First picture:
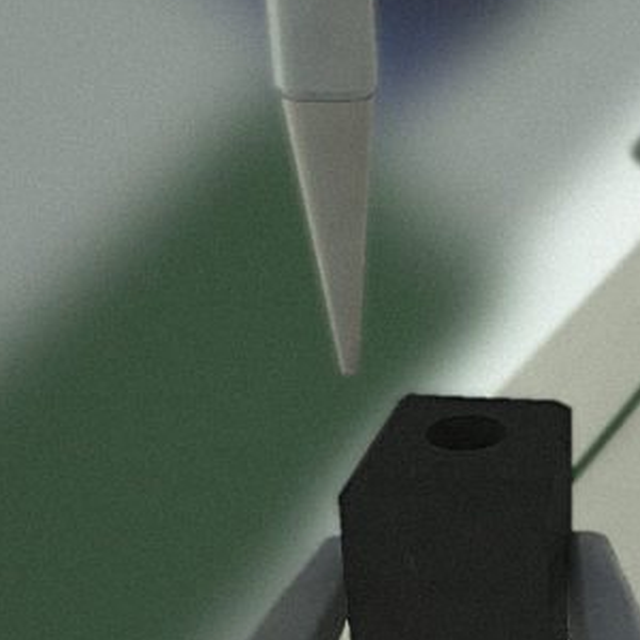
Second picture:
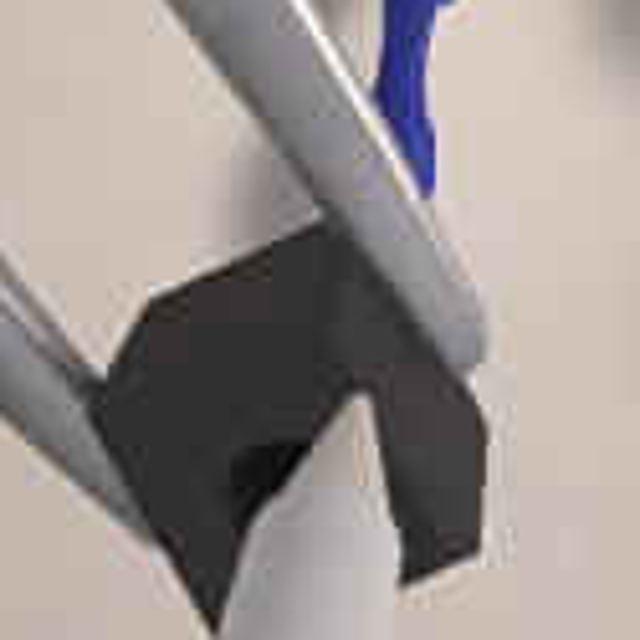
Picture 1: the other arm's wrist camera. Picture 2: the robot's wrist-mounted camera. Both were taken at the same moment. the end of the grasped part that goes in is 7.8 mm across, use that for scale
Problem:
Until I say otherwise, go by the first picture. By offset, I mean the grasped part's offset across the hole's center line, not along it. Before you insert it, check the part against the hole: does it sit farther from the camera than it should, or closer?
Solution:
Closer

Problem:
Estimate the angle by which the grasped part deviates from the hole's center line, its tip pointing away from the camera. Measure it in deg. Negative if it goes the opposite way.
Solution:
0

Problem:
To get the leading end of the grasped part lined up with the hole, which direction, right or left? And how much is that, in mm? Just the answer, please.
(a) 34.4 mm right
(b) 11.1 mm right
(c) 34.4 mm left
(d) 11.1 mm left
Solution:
b

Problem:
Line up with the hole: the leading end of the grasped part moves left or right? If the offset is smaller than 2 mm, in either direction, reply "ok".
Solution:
Right
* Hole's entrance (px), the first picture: (466, 432)
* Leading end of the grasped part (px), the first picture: (349, 371)
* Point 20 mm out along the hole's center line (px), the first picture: (460, 251)
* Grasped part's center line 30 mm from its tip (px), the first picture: (324, 54)
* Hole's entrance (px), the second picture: (282, 495)
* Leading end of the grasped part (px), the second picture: (358, 405)
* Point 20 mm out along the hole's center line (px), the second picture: (251, 602)
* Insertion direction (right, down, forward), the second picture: [-0.13, -0.25, 0.96]
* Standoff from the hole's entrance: 9.1 mm
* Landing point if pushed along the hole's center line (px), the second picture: (368, 365)
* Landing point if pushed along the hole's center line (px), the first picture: (356, 454)

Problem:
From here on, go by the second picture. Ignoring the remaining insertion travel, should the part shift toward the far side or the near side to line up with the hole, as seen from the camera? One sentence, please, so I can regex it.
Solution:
It should shift toward the far side.
